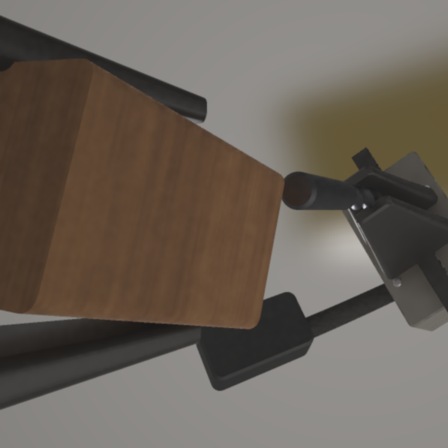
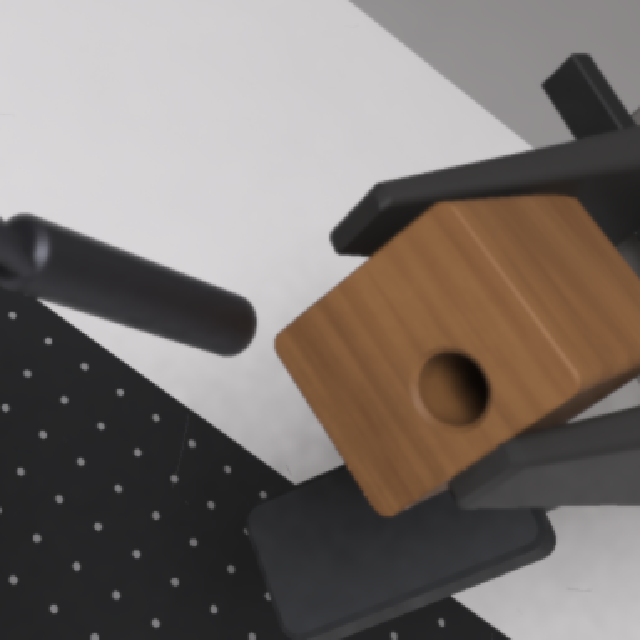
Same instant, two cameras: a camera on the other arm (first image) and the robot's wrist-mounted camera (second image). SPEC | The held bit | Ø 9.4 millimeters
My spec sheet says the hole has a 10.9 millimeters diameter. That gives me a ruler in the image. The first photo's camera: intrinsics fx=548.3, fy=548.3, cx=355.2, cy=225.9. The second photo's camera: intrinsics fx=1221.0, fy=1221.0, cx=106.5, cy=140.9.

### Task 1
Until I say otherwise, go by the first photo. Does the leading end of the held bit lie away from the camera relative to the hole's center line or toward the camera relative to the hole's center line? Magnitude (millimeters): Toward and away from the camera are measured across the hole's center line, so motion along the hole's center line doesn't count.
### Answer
Toward, 10.0 mm
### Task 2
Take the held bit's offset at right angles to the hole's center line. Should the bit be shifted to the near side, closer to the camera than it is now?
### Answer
No
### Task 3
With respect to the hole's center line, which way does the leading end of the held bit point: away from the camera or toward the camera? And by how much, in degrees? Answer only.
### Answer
Toward, 14°
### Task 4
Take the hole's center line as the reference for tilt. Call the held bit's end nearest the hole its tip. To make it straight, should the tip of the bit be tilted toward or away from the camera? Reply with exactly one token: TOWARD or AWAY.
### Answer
AWAY
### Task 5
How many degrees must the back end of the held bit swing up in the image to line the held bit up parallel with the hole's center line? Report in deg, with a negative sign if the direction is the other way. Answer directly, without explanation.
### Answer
-10
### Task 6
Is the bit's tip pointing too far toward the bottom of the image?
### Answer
Yes
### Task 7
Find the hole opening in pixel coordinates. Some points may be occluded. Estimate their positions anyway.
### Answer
[180, 269]
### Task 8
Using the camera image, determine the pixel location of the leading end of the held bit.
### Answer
[296, 190]
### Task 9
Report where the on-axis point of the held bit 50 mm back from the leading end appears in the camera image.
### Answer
[343, 195]
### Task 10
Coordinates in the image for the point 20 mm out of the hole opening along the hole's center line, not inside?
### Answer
[233, 279]
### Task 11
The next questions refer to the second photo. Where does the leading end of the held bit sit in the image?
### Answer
[233, 326]
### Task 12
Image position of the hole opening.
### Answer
[450, 389]
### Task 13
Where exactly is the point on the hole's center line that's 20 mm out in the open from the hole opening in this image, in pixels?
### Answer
[385, 412]
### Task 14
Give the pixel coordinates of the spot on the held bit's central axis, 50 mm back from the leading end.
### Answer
[10, 248]
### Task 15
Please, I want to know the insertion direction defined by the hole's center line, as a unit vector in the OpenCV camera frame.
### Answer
[0.65, 0.01, 0.76]
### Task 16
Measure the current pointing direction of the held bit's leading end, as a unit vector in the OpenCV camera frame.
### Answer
[0.60, 0.30, 0.74]
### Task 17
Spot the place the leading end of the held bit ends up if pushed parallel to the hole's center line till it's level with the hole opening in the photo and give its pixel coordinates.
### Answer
[293, 314]
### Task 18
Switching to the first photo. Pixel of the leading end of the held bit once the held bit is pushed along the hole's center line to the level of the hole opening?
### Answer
[259, 169]
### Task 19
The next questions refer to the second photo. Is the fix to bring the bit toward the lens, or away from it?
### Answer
Toward the lens, 22.1 mm.
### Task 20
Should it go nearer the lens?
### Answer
Yes
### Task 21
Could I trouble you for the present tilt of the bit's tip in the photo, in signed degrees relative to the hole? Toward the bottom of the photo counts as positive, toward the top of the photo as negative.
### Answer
+16°
